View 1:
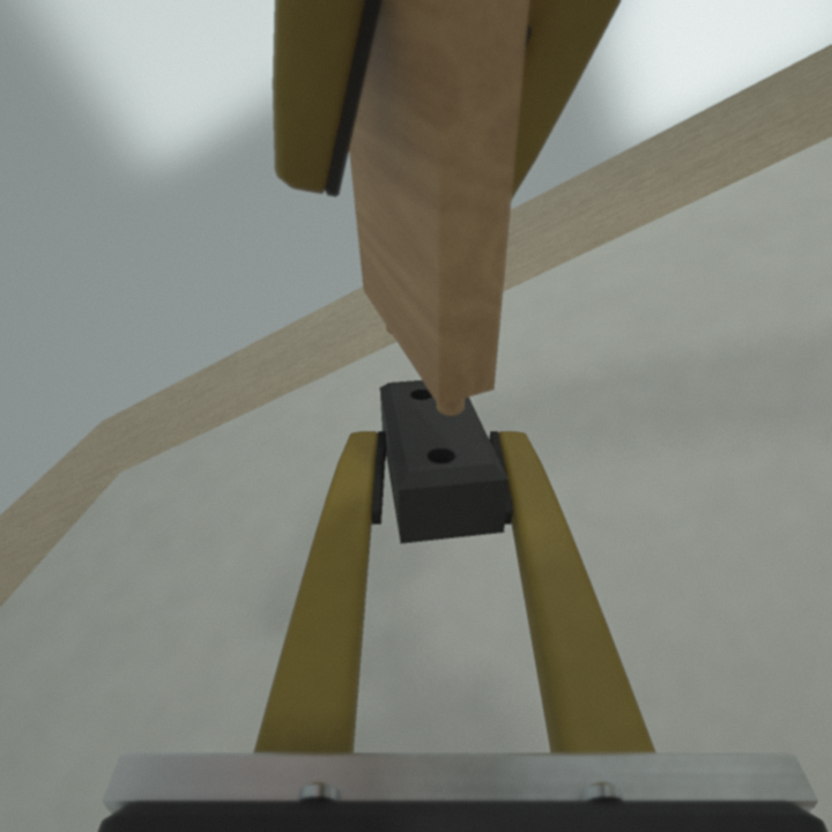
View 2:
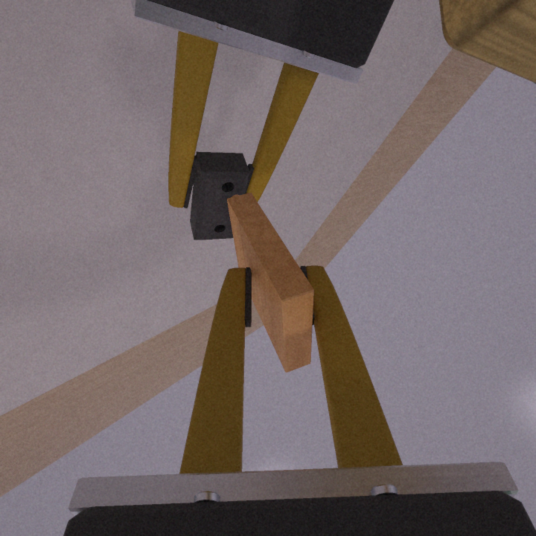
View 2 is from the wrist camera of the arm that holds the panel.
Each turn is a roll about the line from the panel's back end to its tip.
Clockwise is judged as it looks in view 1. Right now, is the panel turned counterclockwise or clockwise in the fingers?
Counterclockwise

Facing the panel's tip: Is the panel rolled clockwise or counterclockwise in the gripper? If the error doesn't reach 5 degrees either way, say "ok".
ok

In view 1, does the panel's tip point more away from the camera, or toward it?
Away

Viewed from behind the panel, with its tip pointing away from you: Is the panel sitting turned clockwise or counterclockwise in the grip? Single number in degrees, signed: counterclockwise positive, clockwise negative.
3
